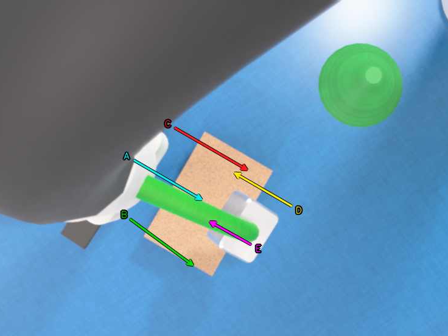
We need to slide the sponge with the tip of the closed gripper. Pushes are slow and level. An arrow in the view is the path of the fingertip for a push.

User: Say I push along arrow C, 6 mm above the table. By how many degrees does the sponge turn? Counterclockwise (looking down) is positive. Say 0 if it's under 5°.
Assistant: -37
